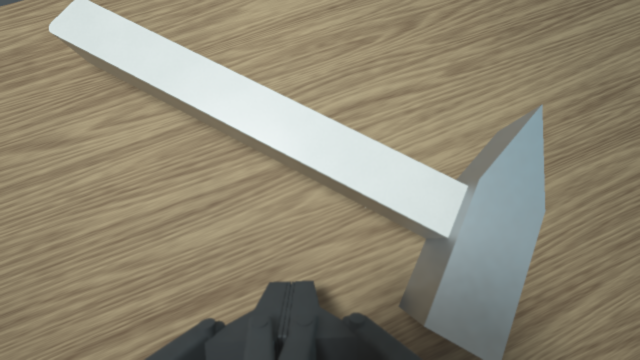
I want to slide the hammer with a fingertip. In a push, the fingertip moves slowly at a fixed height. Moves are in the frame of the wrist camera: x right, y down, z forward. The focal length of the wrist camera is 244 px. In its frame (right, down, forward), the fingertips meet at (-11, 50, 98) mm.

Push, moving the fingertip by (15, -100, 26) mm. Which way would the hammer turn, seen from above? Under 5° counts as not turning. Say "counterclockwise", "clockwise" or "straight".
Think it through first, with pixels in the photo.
The push goes from (292, 303) to (327, 81).
In the photo, it goes mostly up.
The center of mass is at (445, 219).
The push's line passes left of the center of mass.
Pushing up, left of the center of mass, turns it clockwise.
Answer: clockwise
